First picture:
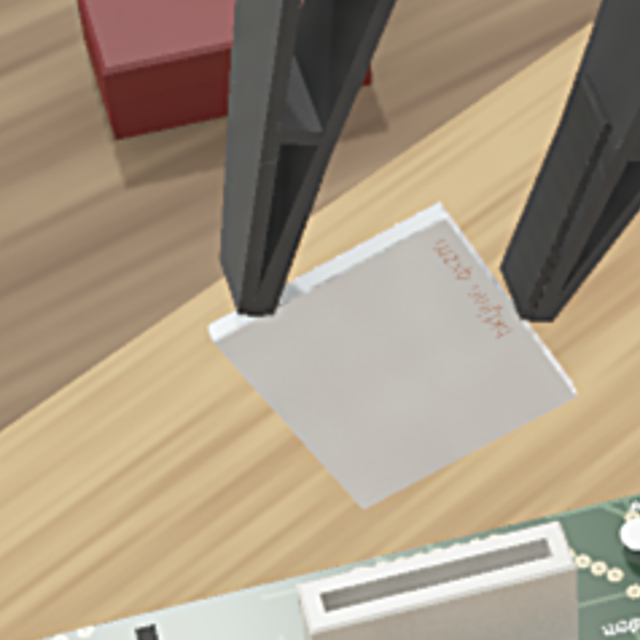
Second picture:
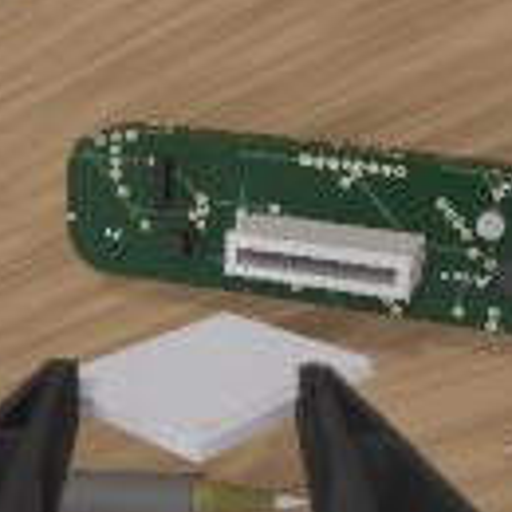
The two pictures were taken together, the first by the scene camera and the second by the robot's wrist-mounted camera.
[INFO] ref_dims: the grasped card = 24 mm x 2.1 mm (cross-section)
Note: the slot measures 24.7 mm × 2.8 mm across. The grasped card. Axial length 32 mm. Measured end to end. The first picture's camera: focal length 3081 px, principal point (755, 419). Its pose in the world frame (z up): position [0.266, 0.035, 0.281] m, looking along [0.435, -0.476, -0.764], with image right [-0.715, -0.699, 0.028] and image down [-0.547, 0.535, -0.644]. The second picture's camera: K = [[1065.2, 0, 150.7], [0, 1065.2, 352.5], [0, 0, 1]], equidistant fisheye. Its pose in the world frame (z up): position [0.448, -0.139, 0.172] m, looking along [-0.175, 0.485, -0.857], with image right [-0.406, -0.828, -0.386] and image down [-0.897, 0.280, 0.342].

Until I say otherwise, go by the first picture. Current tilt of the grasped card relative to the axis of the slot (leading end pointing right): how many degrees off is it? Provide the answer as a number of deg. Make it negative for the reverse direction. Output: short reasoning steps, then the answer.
Leading end at (467, 446)
30 mm back along its center line: (335, 283)
If it were straight, that would be at (453, 236)
The difference has a component of 121.6 px left
At about 11.07 px/mm, that's 121.6 / 11.07 = 11.0 mm
Its tail end leans asin(11.0 / 30) = 22° that way, so its leading end points right
=> +22
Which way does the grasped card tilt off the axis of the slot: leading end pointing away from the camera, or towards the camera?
Away
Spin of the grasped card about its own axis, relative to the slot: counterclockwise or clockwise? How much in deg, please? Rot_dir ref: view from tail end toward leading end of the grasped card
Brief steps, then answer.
Across its leading end, its midline runs from (361, 502) to (575, 390)
Matched to the slot, that would run from (360, 501) to (575, 391)
So it's rolled about 1° counterclockwise
=> Counterclockwise, 1°
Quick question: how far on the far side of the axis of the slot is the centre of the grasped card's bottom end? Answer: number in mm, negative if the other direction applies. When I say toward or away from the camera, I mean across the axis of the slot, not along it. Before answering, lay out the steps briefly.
The first picture: leading end at (467, 446), slot at (436, 574)
The second picture: leading end at (295, 341), slot at (315, 266)
Let g be the gap along the axis, d the offset away from the first picture's camera, and s the offset to the right in the first picture
s ≈ 4.1 mm
In the first picture it looks 12.3 mm out along the axis: 0.61 g + 0.79 d - 0.01 s = 12.3
In the second picture it looks 8.8 mm out along the axis: 0.37 g - 0.84 d - 0.39 s = 8.8
Solving: g = 23.1 mm, d = -2.2 mm
=> -2.2
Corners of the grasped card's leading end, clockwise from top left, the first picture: (358, 494), (571, 382), (578, 397), (364, 510)
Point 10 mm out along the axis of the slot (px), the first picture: (431, 515)
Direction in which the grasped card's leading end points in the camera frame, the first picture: [0.33, 0.50, 0.80]
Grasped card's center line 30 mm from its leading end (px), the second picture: (128, 413)
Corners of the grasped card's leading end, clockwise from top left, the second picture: (226, 311), (373, 358), (372, 374), (225, 325)
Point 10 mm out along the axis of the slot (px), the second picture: (297, 285)
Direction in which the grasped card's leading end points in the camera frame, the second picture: [0.71, -0.27, 0.66]
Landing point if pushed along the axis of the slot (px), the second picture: (337, 289)
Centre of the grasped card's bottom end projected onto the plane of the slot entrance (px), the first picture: (477, 588)
